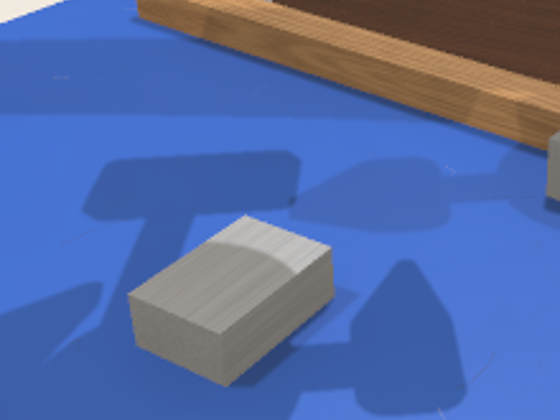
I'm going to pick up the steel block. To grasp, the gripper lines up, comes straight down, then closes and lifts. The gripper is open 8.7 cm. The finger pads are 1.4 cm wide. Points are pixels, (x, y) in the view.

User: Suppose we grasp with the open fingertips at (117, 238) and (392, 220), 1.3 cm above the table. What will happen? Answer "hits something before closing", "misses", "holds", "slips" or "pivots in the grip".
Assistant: slips
